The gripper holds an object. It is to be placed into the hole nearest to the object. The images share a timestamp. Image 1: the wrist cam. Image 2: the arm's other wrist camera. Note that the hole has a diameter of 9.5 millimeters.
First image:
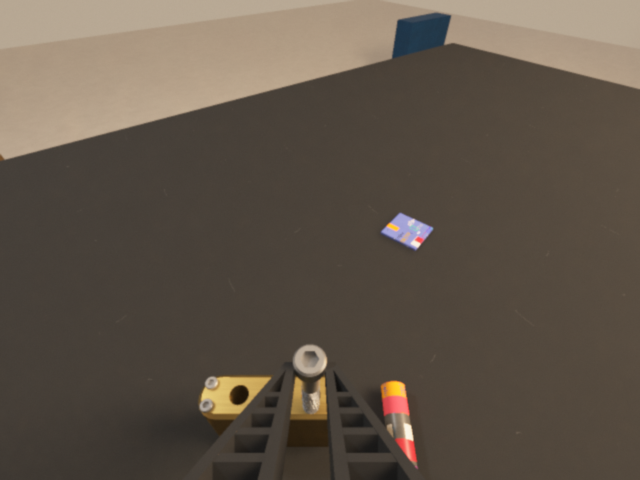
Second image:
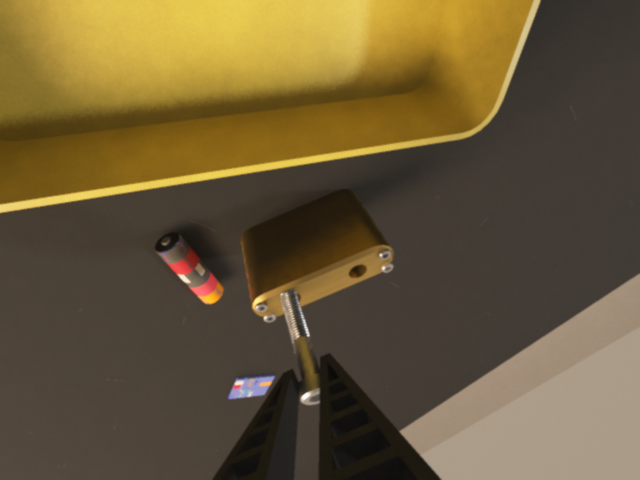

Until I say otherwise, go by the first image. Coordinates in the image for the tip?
(311, 405)
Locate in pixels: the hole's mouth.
(310, 394)
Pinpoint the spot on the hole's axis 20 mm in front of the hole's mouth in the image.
(310, 377)
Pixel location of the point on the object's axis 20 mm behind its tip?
(310, 389)
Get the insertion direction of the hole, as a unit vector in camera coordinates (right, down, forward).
[0.00, 0.71, 0.70]
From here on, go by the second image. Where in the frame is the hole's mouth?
(291, 299)
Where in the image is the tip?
(288, 294)
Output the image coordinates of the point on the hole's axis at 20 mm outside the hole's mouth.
(302, 335)
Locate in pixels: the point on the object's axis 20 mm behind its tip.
(298, 330)
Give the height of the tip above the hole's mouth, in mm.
0
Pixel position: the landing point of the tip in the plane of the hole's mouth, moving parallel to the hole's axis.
(288, 294)
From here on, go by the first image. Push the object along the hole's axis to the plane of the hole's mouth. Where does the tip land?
(311, 405)
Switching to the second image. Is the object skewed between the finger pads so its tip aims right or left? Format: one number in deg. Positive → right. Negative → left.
0
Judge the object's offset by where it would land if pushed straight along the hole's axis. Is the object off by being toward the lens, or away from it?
Toward the lens, 5 mm.
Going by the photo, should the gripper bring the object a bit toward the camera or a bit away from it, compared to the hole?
A bit away from the camera, 5 mm.
